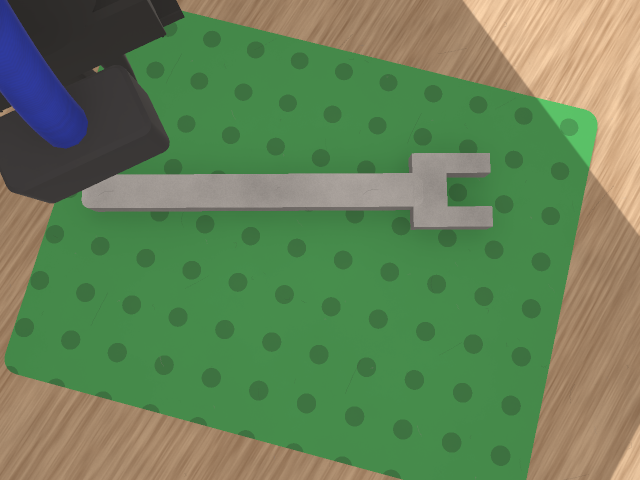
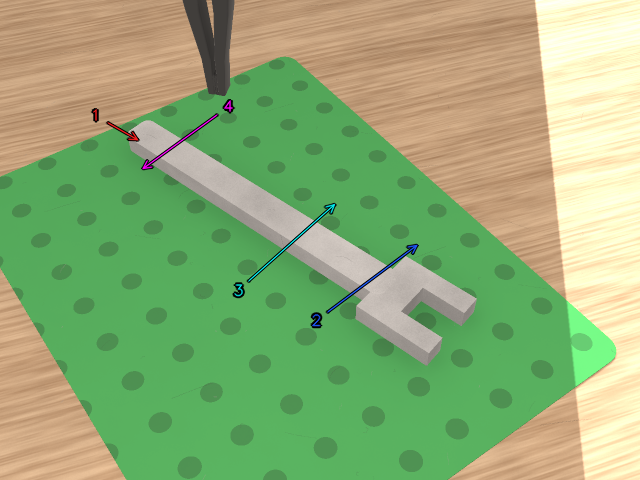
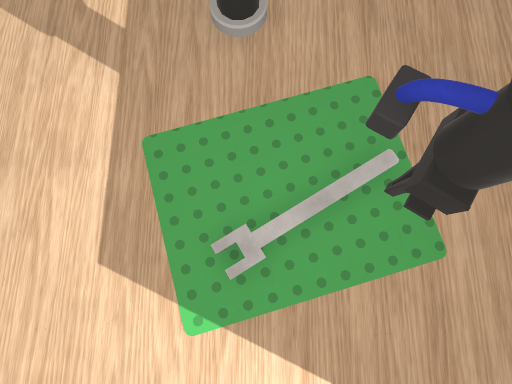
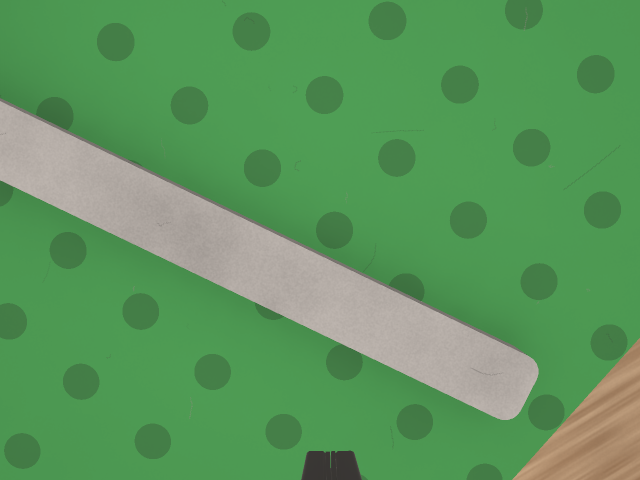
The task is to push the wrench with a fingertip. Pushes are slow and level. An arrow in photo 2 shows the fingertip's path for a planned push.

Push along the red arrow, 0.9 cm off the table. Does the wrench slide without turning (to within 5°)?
Yes
